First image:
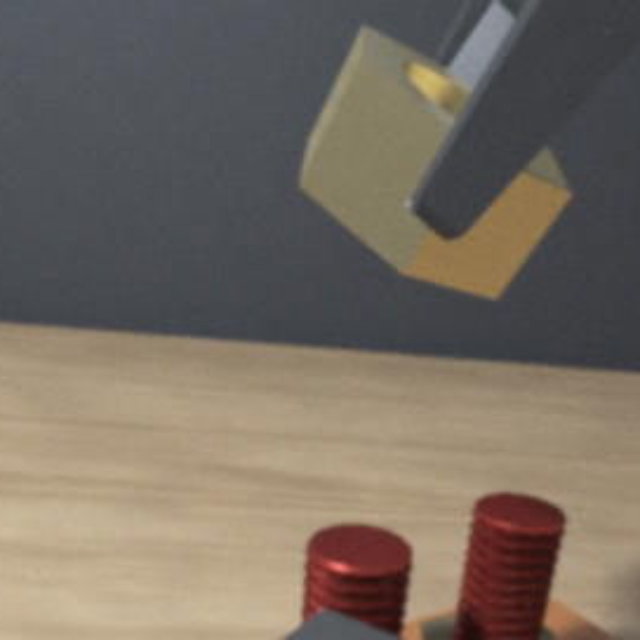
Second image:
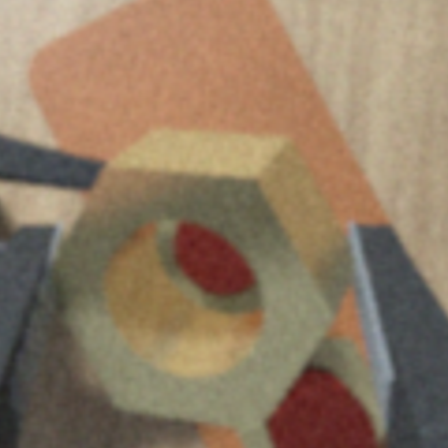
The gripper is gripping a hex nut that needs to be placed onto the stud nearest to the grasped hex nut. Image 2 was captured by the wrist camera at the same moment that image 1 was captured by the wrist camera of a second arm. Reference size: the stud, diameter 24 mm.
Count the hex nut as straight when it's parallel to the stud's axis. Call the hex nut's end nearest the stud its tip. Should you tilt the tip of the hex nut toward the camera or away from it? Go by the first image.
toward

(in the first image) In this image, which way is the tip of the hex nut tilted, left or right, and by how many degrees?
Left, 25.4 degrees

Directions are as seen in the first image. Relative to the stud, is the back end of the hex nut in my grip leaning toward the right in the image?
Yes
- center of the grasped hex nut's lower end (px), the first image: [400, 220]
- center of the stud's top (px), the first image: [360, 544]
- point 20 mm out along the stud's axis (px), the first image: [368, 457]
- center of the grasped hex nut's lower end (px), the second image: [225, 246]
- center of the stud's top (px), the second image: [224, 244]
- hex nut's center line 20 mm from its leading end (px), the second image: [183, 298]
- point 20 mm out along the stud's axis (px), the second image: [225, 242]
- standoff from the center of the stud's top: 64.6 mm
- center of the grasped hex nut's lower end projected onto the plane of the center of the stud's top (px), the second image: [223, 250]
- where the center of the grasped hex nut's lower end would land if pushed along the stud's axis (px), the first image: [367, 545]
